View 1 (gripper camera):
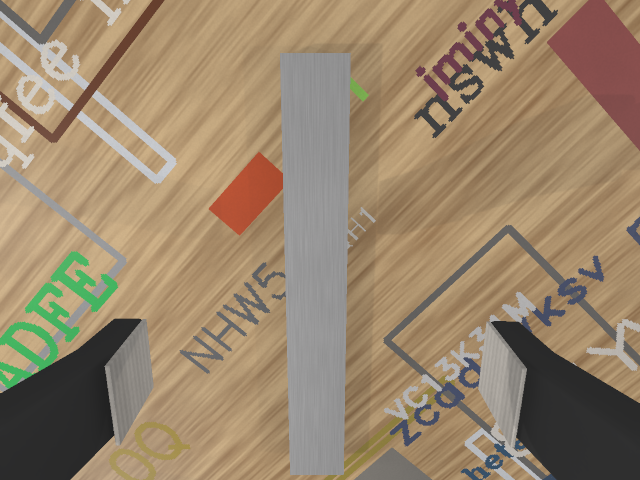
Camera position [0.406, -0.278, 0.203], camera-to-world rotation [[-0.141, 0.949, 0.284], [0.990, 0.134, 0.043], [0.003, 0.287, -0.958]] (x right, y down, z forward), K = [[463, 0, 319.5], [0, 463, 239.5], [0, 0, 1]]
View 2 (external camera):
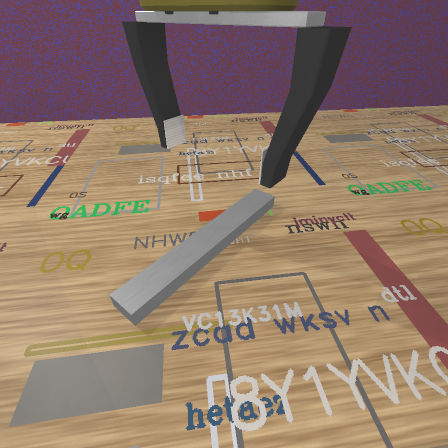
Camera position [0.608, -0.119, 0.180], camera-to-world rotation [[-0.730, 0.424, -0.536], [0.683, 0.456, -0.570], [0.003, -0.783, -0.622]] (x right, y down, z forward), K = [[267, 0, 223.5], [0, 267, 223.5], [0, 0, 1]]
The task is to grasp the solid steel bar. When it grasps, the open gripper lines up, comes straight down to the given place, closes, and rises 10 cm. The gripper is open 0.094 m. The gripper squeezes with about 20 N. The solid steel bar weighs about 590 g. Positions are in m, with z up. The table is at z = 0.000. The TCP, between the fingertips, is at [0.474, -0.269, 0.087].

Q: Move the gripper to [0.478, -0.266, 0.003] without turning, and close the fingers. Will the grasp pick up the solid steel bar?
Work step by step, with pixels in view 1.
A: Open fingertips: [218, 265] and [423, 267]
Their height above the table: 0.003 m
Way in: clear.
The fingers overlap it by 0.011 m from their tips.
Width at the pads: 0.026 m
Once gripped, the pads press on it head-on.
Weight: about 590 g
Center of mass: [316, 287], 0.009 m horizontally from the middle of where it's gripped
The pads can hold that.
Answer: Yes

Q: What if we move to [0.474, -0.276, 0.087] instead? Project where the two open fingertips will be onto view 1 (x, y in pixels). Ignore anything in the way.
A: [124, 350] and [456, 352]

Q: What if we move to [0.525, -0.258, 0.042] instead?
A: [210, 408] and [441, 410]
